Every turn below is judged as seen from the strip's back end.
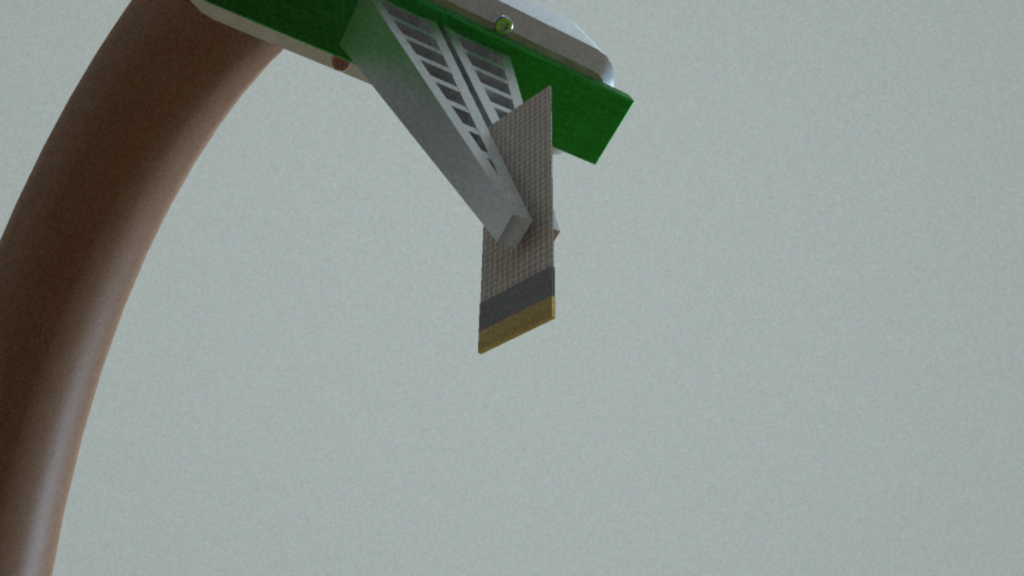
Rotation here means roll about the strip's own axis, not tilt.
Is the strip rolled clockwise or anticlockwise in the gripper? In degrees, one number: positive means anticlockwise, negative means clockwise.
13
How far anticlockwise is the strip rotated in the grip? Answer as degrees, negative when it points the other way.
13
